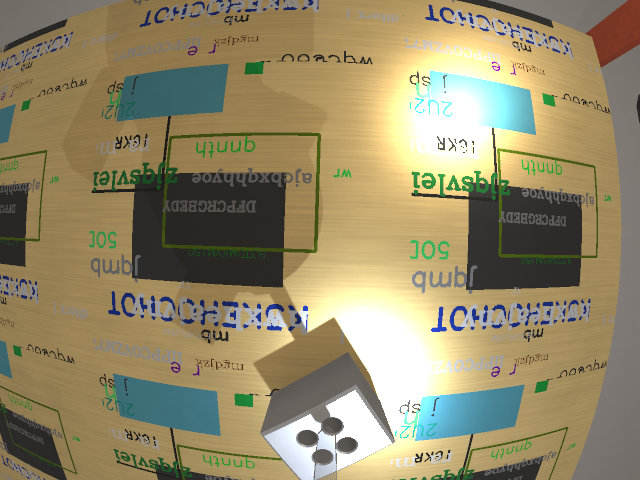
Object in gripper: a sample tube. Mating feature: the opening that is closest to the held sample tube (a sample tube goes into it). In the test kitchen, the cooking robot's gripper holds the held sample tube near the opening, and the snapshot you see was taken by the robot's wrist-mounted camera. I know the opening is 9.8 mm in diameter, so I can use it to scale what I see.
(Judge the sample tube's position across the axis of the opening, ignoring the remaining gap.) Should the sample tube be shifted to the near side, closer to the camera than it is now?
No
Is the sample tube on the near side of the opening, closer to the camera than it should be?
Yes
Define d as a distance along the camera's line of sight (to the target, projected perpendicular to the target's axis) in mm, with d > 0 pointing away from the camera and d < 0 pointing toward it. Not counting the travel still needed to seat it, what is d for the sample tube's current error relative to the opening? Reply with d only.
-1.4
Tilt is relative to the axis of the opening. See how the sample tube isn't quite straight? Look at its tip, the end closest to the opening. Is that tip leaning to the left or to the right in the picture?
Right
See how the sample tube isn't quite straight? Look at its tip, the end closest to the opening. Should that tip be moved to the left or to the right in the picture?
Left
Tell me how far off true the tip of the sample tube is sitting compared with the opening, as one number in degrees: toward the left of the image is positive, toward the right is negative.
-1.9°
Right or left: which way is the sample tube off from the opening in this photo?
It's off to the left.
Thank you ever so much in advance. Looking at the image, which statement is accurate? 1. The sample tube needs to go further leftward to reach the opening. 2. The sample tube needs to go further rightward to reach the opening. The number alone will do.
2
